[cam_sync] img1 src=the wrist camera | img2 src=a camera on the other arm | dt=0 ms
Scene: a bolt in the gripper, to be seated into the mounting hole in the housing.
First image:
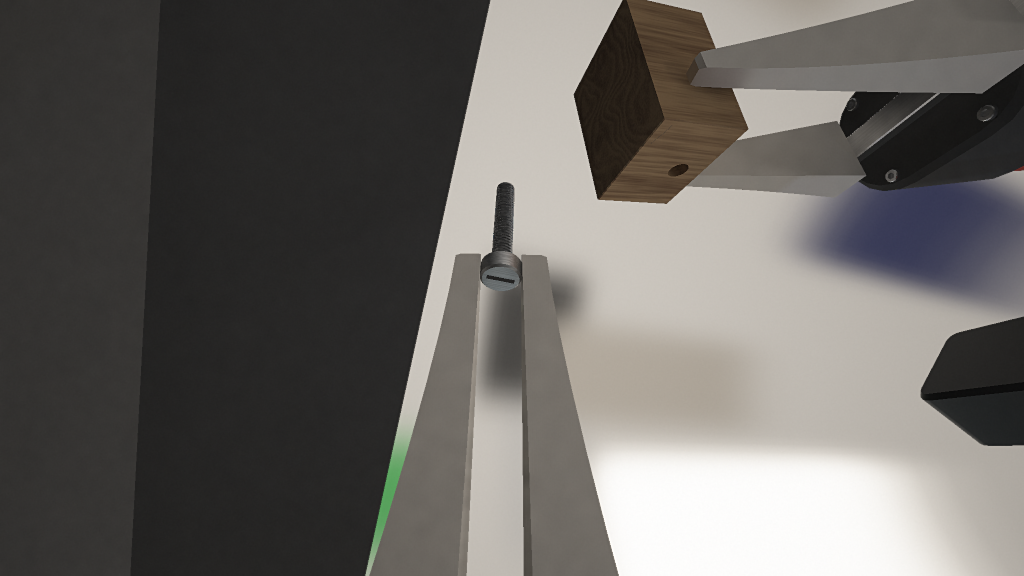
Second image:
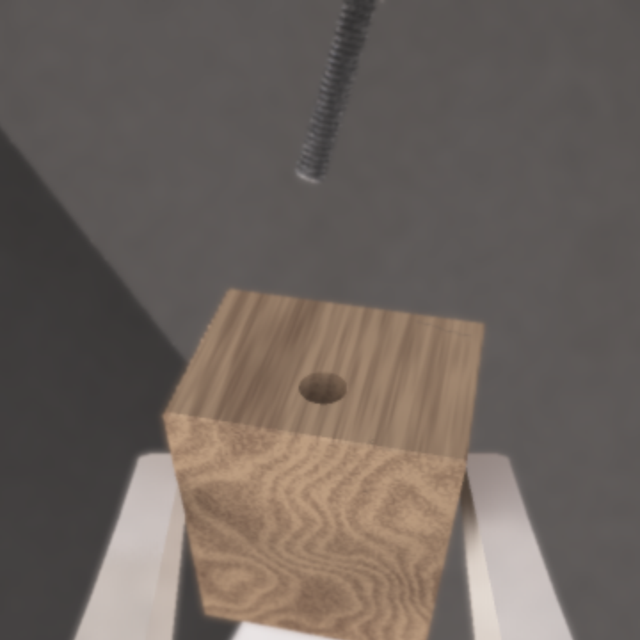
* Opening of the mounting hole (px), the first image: (678, 170)
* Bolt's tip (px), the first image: (505, 188)
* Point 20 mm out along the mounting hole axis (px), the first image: (694, 222)
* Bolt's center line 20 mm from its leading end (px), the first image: (503, 231)
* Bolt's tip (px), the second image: (309, 176)
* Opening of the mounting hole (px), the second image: (323, 387)
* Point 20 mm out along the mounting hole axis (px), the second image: (324, 258)
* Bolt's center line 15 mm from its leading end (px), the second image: (334, 91)
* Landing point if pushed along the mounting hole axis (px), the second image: (309, 182)
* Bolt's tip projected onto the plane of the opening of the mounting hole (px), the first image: (505, 186)
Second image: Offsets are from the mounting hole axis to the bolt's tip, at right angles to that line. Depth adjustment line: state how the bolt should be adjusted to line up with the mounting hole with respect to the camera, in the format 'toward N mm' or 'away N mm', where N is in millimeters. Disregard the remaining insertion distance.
toward 58.7 mm
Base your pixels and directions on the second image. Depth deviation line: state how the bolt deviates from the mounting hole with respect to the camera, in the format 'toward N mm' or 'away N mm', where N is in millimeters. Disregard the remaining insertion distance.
away 58.7 mm
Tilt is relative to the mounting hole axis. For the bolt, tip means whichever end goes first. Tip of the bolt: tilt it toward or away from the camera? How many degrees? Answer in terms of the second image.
Away, 10°
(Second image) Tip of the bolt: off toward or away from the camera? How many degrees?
Toward, 10°
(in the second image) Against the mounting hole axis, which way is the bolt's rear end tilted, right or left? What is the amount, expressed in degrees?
17° right
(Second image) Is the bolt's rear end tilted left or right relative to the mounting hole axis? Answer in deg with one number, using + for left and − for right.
-17
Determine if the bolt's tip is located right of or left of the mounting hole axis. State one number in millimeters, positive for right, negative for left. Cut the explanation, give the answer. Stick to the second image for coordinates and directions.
-2.1
